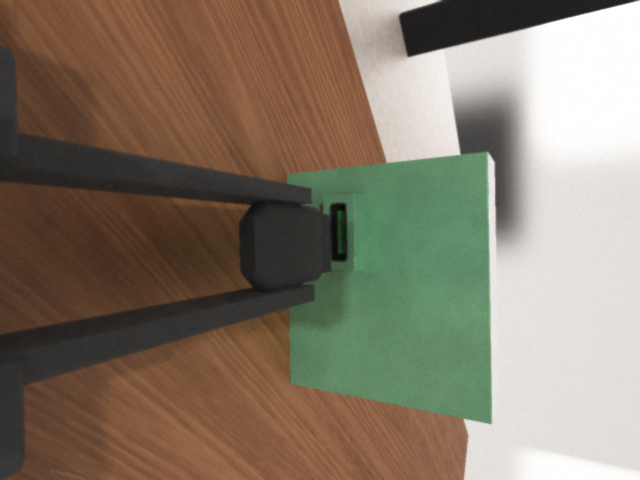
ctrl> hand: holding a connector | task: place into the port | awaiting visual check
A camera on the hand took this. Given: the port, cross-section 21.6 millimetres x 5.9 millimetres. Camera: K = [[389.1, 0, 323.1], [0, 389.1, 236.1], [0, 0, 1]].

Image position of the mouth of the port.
(338, 232)

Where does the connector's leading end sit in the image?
(324, 243)

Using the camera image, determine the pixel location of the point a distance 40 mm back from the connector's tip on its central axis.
(257, 246)

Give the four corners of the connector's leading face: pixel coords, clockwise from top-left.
(317, 214), (329, 214), (331, 271), (318, 271)

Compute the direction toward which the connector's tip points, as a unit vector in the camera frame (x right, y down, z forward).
[0.47, -0.01, 0.88]

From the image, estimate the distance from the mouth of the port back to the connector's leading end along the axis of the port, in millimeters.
10.4 mm

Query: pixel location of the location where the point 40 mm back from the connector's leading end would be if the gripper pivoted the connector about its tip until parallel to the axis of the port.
(254, 246)

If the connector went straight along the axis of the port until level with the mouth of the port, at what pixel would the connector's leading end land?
(337, 242)

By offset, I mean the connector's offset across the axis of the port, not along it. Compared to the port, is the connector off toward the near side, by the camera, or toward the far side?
Toward the far side, 0.7 mm.

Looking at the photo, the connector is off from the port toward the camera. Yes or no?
No

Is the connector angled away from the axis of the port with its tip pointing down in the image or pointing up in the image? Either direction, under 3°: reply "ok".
ok

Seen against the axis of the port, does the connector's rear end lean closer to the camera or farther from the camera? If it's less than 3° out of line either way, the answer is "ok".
ok

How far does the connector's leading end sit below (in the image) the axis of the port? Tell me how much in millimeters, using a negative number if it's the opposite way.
4.0

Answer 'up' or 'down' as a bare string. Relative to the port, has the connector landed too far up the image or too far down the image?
down
